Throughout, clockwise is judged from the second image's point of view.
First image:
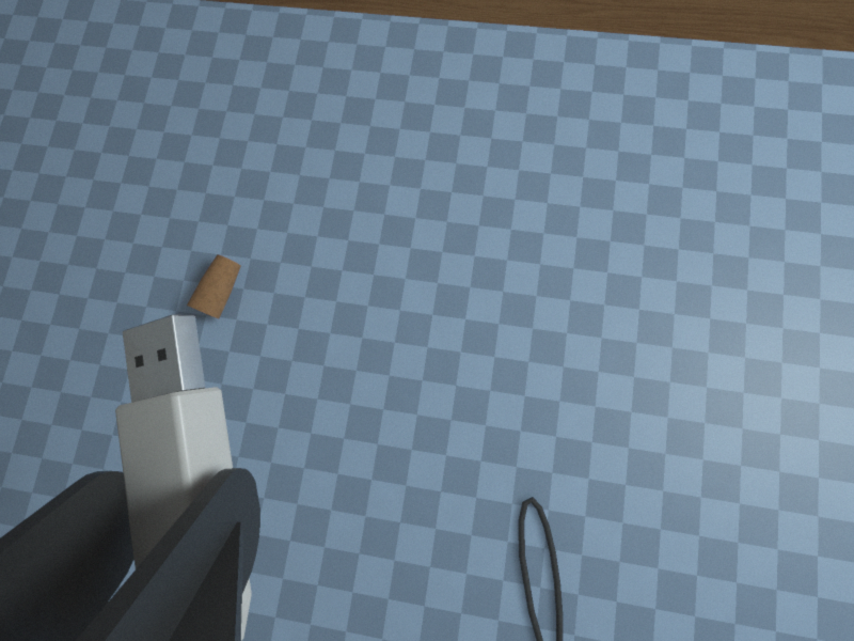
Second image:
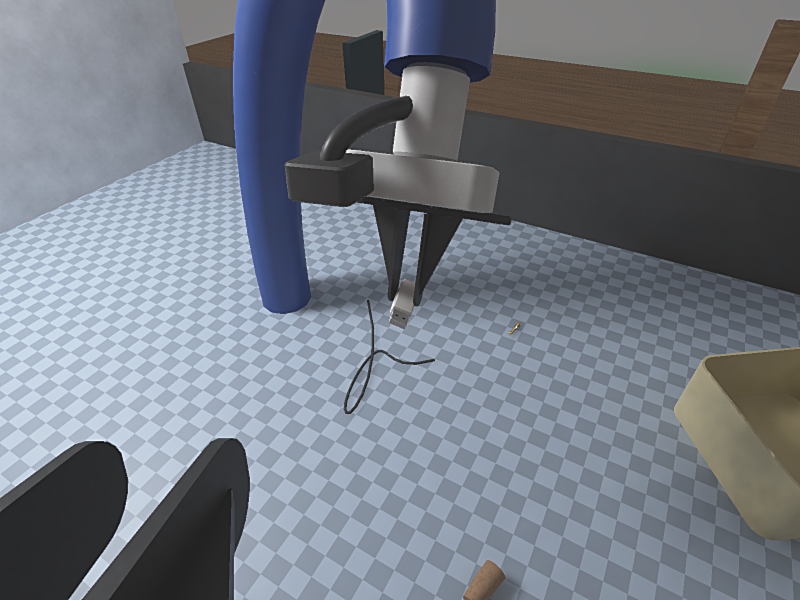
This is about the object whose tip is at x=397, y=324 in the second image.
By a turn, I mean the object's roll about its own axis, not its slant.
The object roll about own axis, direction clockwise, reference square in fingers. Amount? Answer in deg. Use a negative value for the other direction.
+22.0
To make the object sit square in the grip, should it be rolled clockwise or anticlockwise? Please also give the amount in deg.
22.0 deg anticlockwise
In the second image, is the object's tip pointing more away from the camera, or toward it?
Toward
